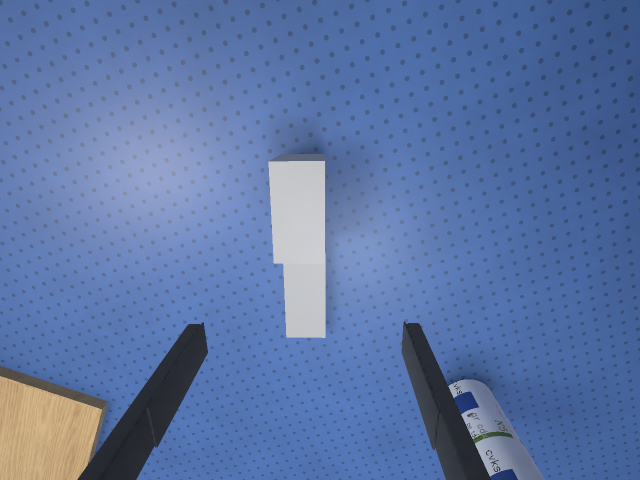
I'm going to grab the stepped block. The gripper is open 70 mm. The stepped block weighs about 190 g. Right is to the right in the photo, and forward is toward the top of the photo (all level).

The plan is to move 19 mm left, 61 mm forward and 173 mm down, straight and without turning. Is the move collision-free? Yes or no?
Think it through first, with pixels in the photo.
Path of the gripper's tip: [303, 337] to [294, 139]
Height above the table: 184 mm to 11 mm
Nothing is in the way.
Answer: Yes
